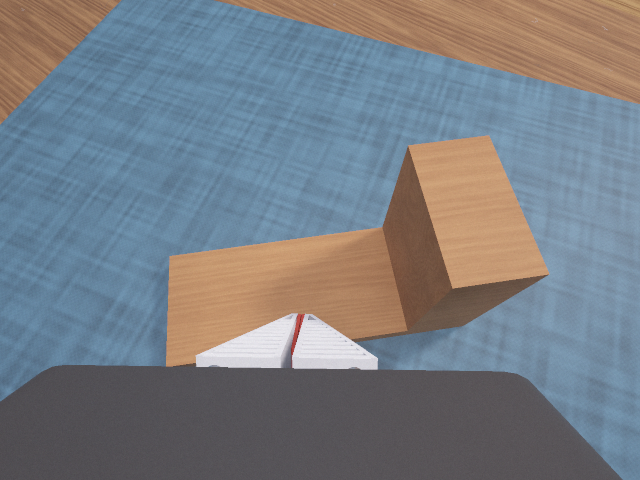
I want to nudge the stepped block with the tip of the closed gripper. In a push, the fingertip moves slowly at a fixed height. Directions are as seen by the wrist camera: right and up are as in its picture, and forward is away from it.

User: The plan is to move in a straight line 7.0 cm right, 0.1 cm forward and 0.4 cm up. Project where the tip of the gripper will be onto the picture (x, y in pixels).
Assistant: (471, 313)

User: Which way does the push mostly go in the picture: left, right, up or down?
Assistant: right

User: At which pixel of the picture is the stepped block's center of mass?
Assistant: (380, 266)

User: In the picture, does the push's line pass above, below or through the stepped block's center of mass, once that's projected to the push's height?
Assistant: Below it

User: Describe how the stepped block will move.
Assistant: It slides, and turns counterclockwise by about 35° (seen from above).
